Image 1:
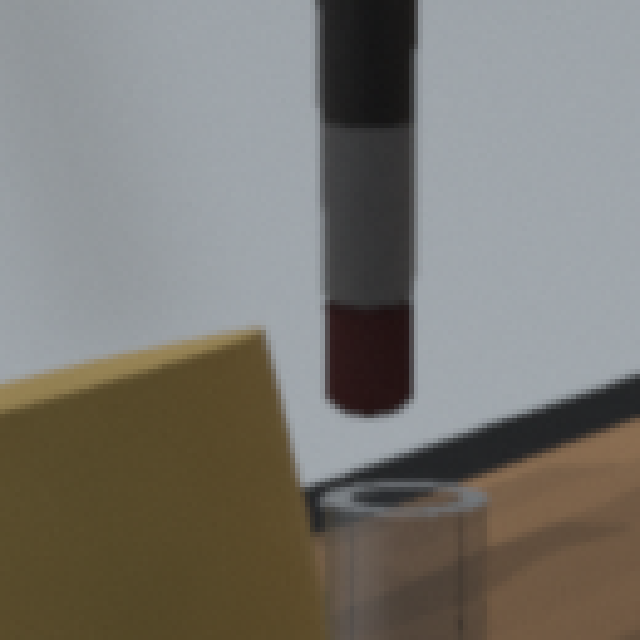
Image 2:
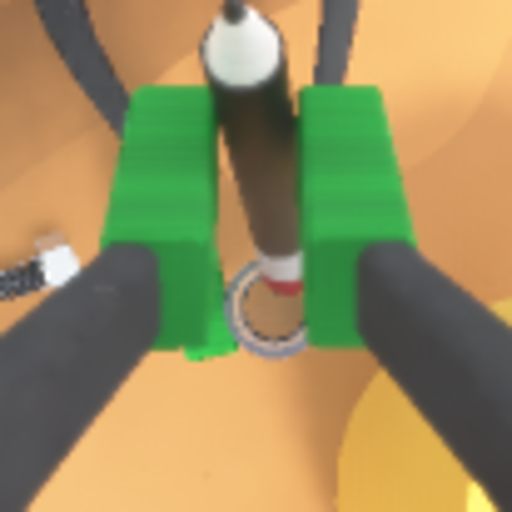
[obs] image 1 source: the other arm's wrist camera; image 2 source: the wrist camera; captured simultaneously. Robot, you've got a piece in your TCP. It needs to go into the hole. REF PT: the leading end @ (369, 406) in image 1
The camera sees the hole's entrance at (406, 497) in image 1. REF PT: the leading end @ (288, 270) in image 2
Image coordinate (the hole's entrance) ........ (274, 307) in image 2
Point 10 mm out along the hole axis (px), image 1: (406, 395)
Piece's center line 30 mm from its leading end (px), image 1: (367, 51)
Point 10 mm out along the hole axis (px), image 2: (274, 307)
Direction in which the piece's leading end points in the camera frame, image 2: [0.06, 0.34, 0.94]
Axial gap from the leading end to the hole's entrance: 9.6 mm
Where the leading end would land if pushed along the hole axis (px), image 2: (287, 271)
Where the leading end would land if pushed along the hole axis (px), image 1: (370, 507)

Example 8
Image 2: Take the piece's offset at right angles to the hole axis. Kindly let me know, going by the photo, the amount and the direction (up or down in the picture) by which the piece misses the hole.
Up, 5.7 mm

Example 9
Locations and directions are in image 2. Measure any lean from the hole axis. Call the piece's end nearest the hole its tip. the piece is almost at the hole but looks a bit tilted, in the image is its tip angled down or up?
its tip is angled down.

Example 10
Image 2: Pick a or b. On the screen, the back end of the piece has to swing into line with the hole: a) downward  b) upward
a

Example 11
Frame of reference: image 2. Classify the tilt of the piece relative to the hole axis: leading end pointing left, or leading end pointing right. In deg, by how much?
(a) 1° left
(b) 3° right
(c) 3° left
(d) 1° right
b

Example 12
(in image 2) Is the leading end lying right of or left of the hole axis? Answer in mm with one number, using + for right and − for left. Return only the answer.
2.2

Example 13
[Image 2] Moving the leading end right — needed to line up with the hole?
No

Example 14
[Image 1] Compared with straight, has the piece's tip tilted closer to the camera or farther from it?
Farther from the camera.

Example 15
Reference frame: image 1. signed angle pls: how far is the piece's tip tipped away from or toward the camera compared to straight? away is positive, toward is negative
+12°

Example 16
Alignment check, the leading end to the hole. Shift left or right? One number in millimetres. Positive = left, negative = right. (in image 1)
-3.5

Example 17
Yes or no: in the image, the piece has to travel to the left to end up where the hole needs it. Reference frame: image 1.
No

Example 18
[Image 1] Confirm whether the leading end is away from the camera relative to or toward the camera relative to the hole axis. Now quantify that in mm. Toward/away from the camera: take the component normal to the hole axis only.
Toward, 5.0 mm

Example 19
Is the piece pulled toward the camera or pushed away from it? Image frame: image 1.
pulled
